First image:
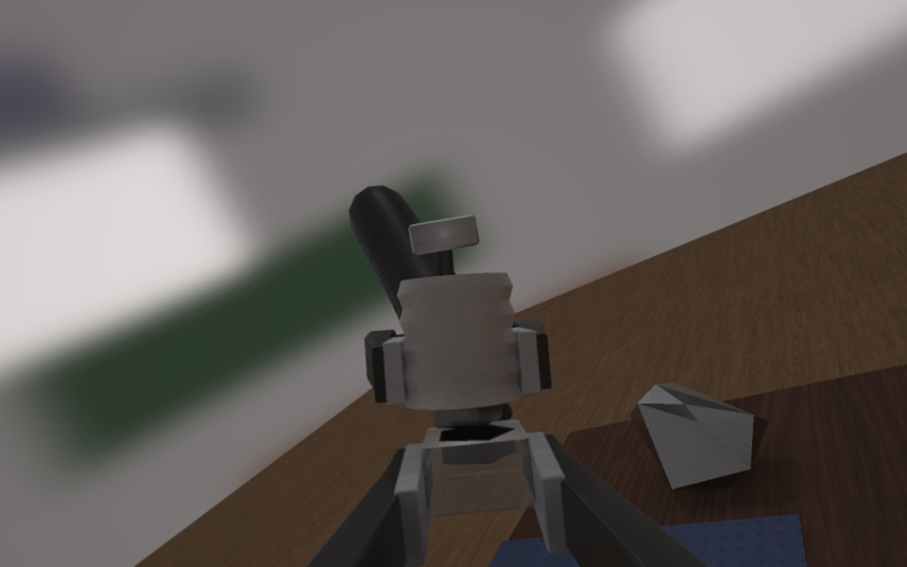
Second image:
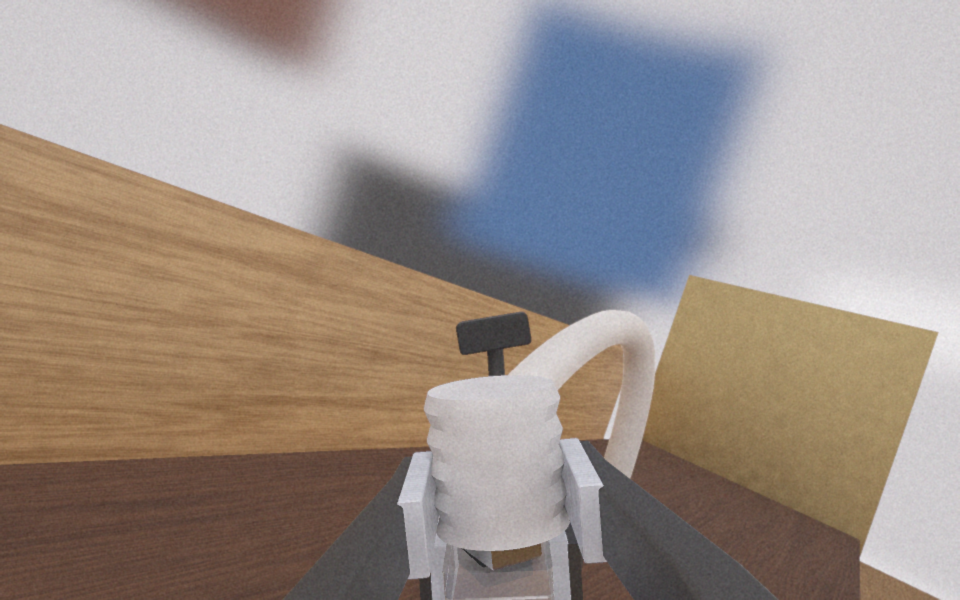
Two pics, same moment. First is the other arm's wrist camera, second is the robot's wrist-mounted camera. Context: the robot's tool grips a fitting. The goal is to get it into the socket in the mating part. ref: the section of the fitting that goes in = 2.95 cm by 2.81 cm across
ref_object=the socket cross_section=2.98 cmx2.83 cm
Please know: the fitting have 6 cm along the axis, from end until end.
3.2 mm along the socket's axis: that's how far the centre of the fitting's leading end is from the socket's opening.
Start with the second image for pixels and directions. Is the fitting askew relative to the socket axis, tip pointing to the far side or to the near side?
near side
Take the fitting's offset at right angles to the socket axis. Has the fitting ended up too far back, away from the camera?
No
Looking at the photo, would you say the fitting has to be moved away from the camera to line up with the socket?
Yes
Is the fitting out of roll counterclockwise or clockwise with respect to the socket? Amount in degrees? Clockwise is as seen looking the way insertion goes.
2° counterclockwise
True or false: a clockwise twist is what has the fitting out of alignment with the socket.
False
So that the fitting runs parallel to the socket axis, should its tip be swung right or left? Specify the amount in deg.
1° left
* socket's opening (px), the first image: (474, 432)
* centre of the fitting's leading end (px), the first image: (465, 421)
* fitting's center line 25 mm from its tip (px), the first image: (460, 360)
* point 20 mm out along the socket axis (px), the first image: (468, 381)
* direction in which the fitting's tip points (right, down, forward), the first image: [0.08, 1.00, -0.05]
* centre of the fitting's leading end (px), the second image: (504, 546)
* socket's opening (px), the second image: (497, 540)
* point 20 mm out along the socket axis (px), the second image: (493, 491)
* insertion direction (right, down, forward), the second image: [0.07, 0.99, 0.13]
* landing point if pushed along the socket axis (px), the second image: (505, 554)
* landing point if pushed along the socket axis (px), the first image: (466, 428)
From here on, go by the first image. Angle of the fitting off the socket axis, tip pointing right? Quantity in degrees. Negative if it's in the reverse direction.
-1
